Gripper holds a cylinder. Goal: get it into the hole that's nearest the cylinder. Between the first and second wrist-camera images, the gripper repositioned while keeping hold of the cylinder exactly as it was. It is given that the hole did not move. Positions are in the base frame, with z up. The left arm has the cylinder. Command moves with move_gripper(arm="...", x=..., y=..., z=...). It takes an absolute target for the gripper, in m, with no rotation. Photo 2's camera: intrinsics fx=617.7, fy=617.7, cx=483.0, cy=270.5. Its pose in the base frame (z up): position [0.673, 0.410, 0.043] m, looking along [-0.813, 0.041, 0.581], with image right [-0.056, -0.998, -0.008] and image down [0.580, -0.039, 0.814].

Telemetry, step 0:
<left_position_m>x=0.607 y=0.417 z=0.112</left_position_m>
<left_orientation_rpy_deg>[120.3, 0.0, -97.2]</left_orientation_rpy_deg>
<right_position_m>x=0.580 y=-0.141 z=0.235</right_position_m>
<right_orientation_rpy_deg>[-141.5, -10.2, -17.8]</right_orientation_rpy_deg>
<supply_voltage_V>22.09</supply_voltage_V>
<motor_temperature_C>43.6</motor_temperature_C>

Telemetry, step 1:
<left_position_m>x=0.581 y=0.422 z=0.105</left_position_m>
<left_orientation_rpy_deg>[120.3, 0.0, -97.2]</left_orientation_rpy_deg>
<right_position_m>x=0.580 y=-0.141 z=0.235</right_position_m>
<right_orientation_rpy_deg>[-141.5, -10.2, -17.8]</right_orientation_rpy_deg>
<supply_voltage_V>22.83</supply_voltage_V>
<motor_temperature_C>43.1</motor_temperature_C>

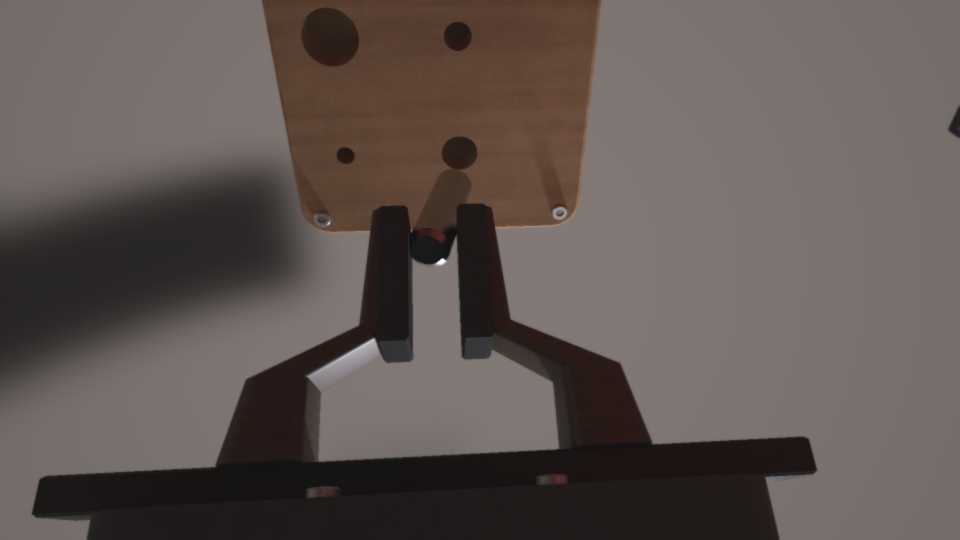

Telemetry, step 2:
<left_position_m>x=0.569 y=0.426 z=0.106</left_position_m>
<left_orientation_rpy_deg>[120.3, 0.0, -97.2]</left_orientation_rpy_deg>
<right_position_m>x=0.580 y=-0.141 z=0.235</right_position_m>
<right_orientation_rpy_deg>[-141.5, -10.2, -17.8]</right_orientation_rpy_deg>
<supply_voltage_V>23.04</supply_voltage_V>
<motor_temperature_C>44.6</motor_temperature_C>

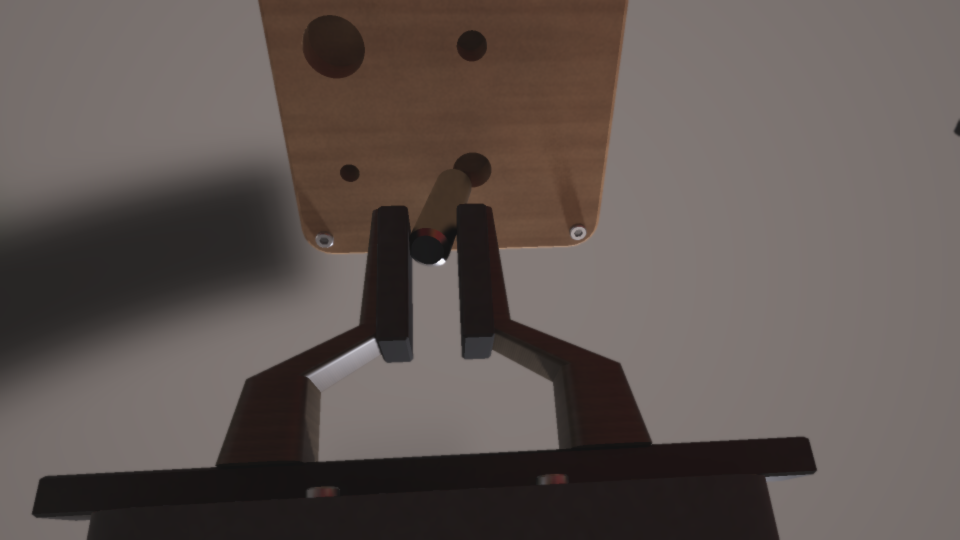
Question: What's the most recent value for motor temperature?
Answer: 44.6 C
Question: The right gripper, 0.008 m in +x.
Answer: move_gripper(arm="right", x=0.588, y=-0.141, z=0.235)
